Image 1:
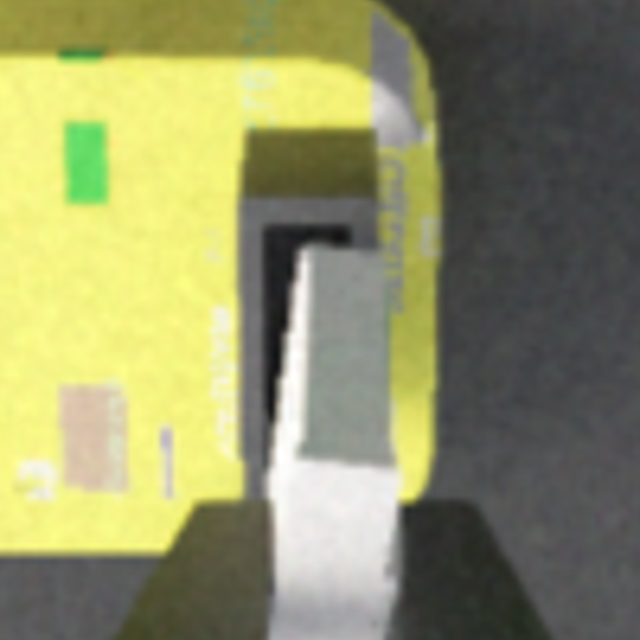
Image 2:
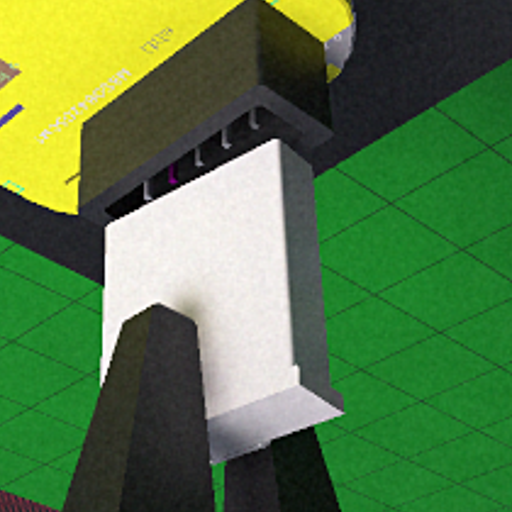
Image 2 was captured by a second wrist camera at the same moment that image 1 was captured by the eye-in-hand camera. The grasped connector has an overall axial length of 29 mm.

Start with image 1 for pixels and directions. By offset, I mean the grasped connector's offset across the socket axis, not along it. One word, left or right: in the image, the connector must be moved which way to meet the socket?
left
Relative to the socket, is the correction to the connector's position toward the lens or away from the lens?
Toward the lens
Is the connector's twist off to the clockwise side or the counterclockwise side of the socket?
clockwise
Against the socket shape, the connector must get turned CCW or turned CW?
CCW
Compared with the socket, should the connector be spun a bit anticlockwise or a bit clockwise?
anticlockwise
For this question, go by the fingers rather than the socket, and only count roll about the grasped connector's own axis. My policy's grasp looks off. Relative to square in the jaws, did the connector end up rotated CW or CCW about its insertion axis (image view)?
CW
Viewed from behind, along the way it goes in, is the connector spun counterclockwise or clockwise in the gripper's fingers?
clockwise
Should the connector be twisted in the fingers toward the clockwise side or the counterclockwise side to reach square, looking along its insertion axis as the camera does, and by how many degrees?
the counterclockwise side, 7 degrees
